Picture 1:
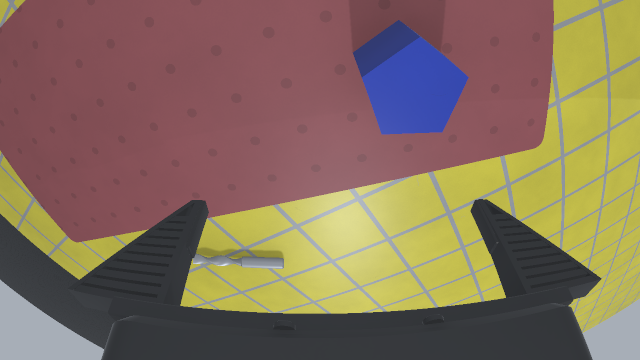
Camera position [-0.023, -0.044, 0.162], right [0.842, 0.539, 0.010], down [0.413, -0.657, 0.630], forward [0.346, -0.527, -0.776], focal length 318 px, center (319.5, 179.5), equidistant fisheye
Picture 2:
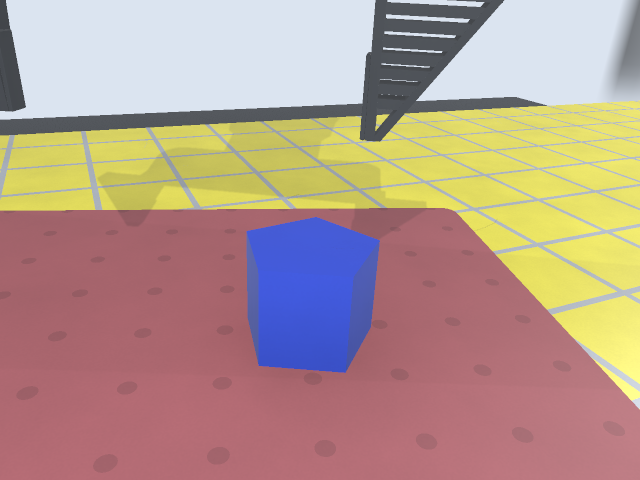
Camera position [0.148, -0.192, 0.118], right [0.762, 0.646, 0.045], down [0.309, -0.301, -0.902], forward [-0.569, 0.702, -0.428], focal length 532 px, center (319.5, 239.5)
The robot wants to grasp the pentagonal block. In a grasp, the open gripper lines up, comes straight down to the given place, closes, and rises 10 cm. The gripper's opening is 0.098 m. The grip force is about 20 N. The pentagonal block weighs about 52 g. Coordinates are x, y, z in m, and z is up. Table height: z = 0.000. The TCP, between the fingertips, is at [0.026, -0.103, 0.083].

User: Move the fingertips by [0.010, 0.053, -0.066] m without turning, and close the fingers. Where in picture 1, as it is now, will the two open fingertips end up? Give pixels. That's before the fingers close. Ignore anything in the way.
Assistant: [310, 41] and [501, 57]

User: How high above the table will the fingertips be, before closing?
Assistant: 0.016 m

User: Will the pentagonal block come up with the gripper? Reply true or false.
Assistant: false

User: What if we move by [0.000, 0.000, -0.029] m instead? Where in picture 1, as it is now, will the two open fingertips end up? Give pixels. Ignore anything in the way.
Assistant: [224, 159] and [449, 160]

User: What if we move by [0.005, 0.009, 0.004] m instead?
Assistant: [226, 203] and [500, 201]
